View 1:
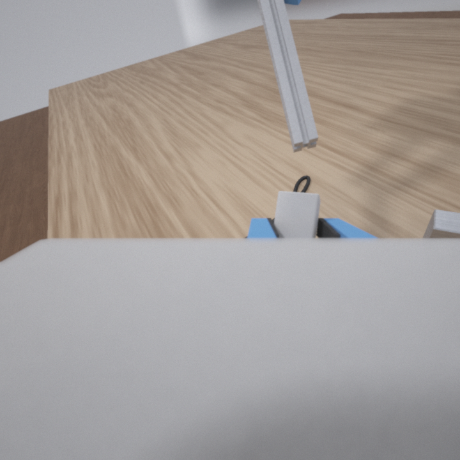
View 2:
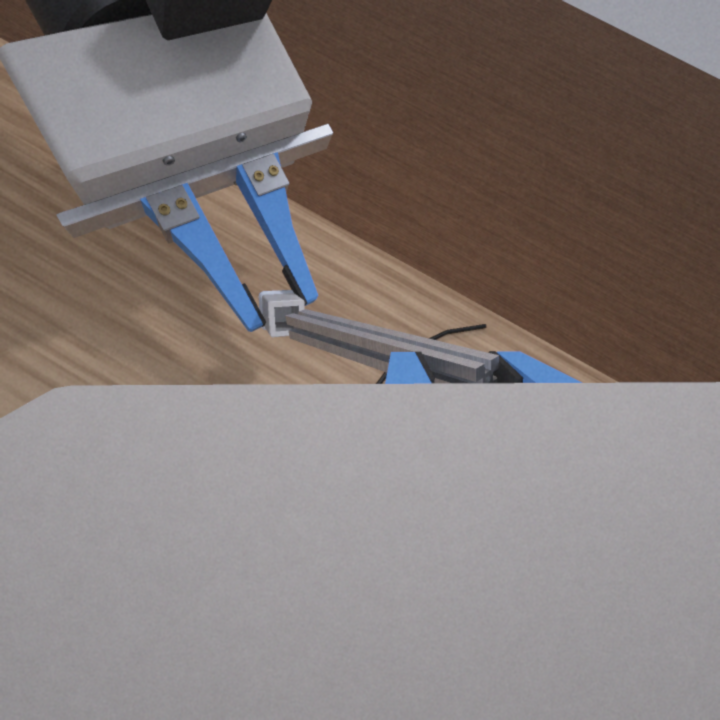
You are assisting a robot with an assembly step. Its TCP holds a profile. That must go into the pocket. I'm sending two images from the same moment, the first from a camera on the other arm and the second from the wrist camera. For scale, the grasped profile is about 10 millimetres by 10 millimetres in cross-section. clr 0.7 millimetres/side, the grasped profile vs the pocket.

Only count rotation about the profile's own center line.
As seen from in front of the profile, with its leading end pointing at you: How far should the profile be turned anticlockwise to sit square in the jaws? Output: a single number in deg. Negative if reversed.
9
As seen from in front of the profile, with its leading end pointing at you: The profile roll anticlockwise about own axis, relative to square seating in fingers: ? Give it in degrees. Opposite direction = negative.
-9
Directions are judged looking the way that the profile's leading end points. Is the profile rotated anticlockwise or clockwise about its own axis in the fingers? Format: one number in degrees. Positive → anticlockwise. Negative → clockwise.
9
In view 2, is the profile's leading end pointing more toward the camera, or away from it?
Away
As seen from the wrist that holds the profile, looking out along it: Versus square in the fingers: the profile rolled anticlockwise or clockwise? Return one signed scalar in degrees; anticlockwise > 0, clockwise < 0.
9
